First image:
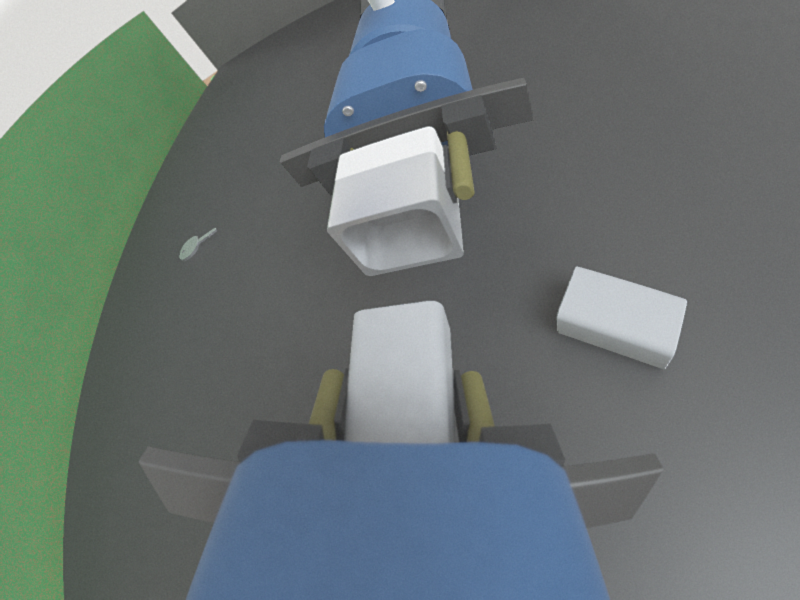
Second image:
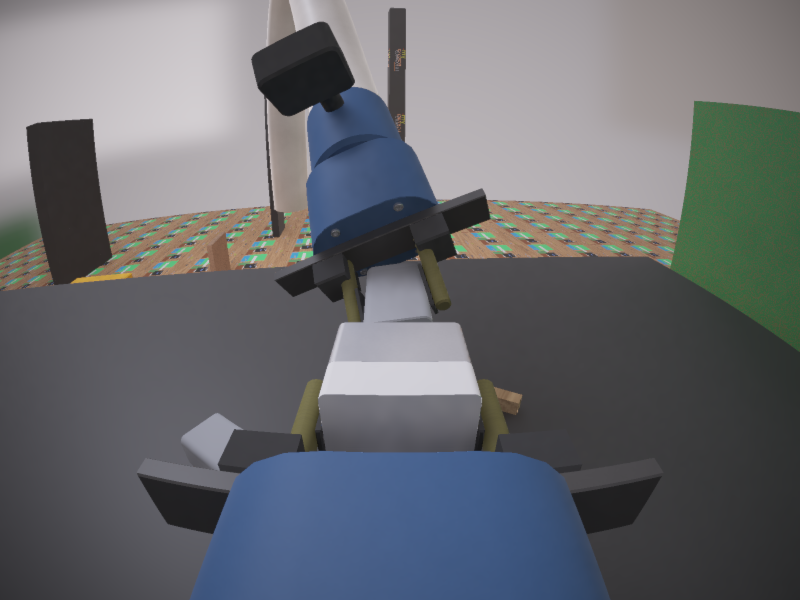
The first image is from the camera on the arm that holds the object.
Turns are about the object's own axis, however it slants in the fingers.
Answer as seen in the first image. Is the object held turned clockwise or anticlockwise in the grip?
anticlockwise
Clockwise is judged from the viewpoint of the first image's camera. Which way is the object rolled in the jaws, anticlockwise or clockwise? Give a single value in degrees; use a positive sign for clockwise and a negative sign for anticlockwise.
-15
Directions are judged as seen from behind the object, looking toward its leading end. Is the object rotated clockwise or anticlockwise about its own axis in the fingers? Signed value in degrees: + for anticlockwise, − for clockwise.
15
